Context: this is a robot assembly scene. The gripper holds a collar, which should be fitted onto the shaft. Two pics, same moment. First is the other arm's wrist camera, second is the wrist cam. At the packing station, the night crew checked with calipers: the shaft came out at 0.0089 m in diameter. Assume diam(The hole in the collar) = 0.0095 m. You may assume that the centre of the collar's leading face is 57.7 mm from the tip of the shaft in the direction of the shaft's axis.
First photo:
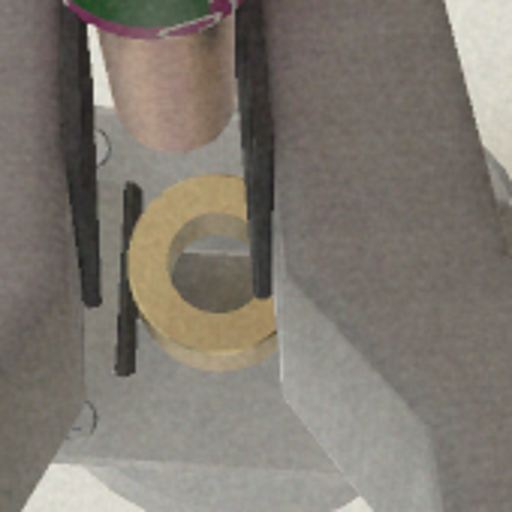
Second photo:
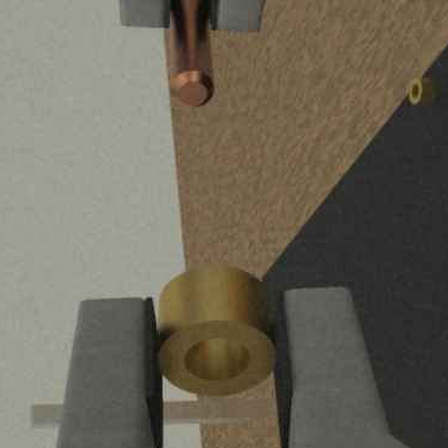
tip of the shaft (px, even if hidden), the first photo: (175, 96)

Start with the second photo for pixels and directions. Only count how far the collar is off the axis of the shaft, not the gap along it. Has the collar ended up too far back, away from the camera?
No

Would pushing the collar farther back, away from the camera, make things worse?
No
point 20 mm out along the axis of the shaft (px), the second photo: (195, 155)
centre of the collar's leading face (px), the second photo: (214, 303)
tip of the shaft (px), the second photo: (192, 93)
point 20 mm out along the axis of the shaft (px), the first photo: (184, 161)
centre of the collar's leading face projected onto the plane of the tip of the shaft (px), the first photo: (203, 108)
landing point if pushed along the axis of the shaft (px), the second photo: (202, 90)
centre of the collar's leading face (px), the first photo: (217, 262)
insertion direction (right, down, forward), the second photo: [0.00, -0.67, 0.74]
